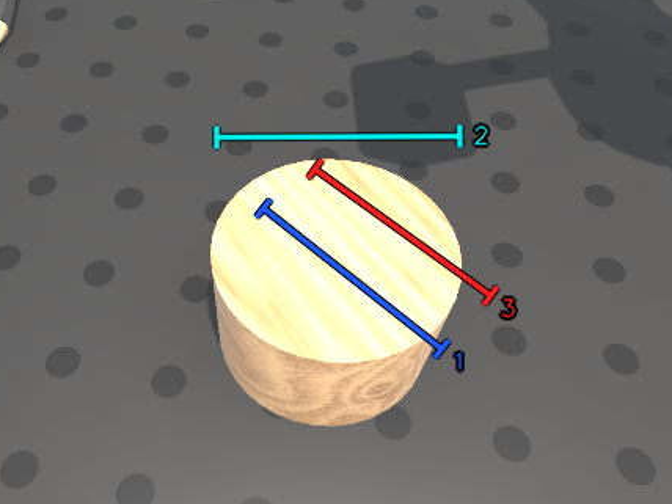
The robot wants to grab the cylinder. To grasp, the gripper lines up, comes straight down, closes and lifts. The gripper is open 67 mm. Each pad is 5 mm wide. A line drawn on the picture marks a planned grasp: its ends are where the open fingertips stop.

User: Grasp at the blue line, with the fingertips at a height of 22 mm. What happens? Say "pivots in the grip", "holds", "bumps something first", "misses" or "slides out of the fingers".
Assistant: holds
